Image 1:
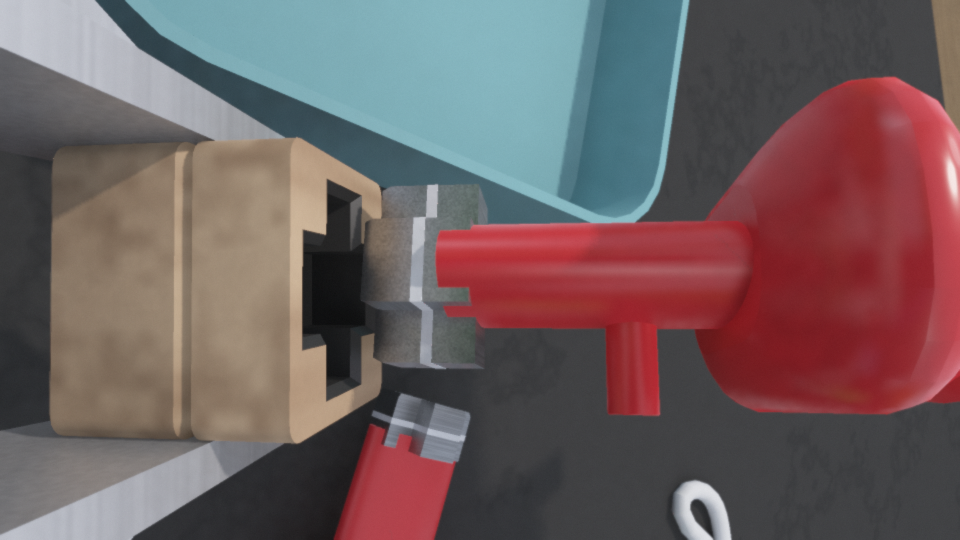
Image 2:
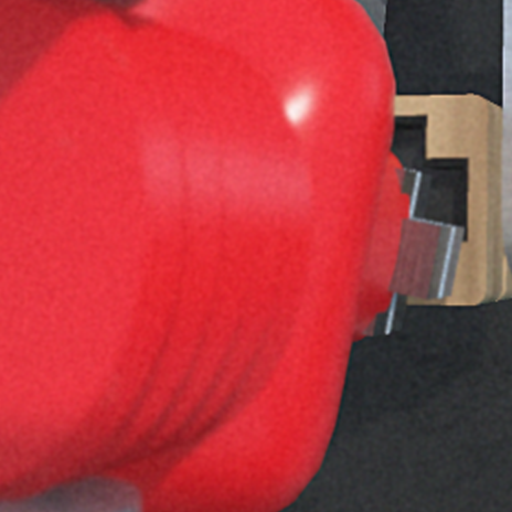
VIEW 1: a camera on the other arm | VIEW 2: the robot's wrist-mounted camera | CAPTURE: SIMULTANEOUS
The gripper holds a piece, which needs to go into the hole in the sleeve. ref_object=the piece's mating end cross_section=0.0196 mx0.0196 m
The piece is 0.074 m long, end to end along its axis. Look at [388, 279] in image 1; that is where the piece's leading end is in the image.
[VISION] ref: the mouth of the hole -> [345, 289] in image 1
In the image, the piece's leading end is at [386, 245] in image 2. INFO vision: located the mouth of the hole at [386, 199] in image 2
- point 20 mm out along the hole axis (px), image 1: [533, 289]
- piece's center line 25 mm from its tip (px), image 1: [608, 278]
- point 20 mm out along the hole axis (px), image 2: [325, 191]
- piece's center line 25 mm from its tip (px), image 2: [304, 245]
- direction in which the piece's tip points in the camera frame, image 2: [0.23, 0.03, 0.97]
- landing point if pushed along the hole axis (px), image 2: [394, 246]
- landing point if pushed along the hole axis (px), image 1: [363, 279]
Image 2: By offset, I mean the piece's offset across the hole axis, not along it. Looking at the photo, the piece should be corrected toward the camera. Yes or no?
No
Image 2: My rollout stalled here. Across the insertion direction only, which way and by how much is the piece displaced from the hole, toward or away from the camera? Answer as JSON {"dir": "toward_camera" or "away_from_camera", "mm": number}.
{"dir": "toward_camera", "mm": 1.5}
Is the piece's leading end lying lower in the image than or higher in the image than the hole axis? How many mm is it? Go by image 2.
5.8 mm lower
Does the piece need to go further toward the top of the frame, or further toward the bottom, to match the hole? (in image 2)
Further toward the top
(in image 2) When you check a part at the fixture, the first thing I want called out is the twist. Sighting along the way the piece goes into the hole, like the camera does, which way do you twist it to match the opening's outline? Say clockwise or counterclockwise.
counterclockwise
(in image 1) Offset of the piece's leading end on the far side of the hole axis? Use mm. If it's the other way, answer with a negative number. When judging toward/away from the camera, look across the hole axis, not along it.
5.9
